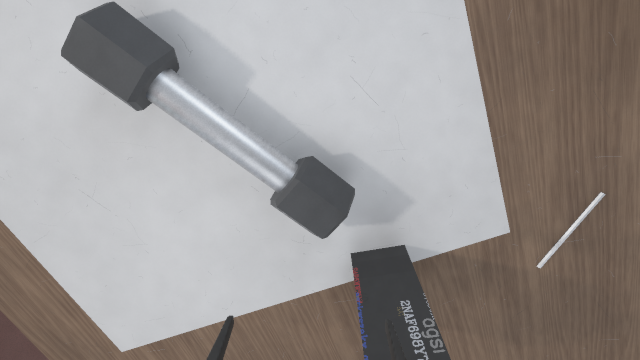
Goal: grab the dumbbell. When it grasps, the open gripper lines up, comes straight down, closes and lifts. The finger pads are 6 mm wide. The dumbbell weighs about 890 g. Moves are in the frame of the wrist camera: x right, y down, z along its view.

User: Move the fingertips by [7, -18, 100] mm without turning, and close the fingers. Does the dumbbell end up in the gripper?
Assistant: No
